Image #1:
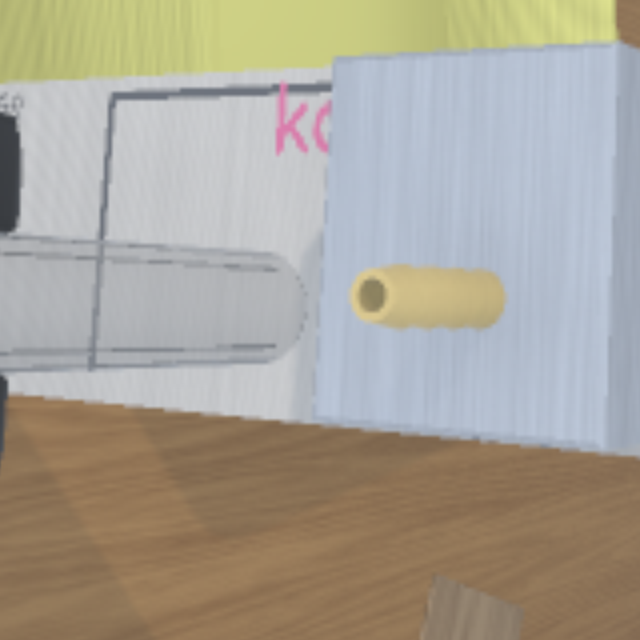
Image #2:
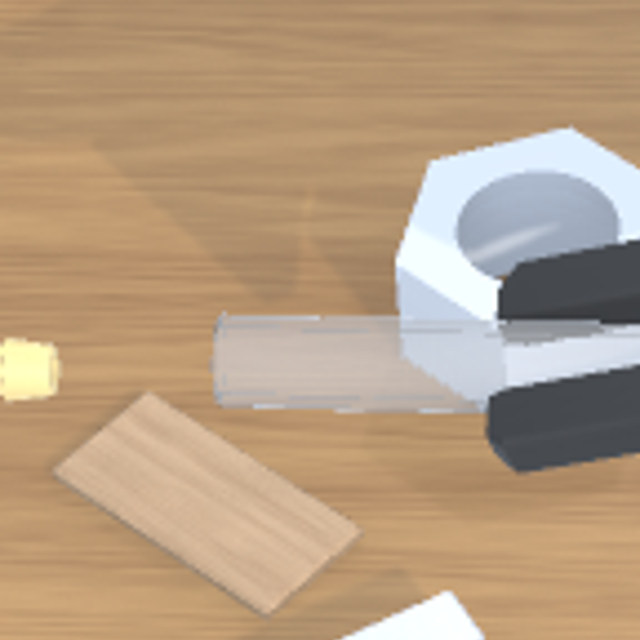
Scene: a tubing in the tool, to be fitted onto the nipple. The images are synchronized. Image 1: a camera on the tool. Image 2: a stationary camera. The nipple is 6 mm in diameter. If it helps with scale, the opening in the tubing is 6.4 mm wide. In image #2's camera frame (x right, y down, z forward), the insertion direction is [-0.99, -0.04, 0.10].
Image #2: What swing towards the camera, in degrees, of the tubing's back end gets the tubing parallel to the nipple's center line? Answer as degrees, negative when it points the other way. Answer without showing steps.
0
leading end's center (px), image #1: x=263, y=307
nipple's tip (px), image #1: x=371, y=295
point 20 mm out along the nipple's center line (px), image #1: x=222, y=290
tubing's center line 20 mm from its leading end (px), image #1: x=70, y=304
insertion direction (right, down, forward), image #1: [0.48, 0.13, 0.87]
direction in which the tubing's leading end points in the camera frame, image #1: [0.48, 0.13, 0.87]
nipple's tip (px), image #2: x=54, y=370
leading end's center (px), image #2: x=218, y=360
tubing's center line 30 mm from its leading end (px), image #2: x=535, y=368
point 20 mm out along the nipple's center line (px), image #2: x=262, y=376
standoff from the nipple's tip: 15.8 mm
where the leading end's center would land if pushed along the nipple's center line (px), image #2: x=55, y=356
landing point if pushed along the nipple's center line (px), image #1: x=377, y=309
